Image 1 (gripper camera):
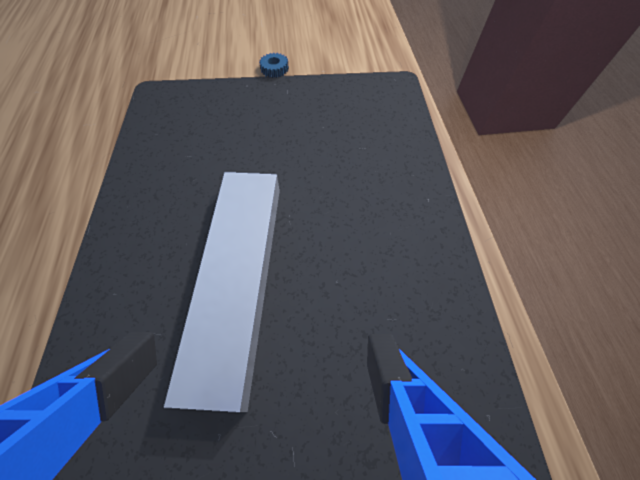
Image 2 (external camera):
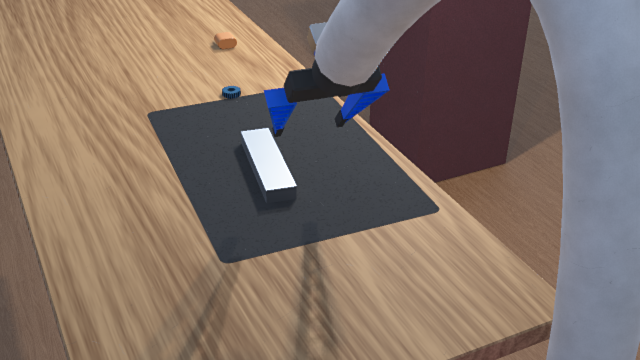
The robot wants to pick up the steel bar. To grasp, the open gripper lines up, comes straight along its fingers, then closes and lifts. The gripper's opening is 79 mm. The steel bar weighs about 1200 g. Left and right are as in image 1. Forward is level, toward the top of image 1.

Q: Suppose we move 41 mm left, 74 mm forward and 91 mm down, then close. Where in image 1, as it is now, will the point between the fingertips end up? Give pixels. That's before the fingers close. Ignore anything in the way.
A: (235, 267)

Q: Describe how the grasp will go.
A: It's held firmly, and lifts cleanly.
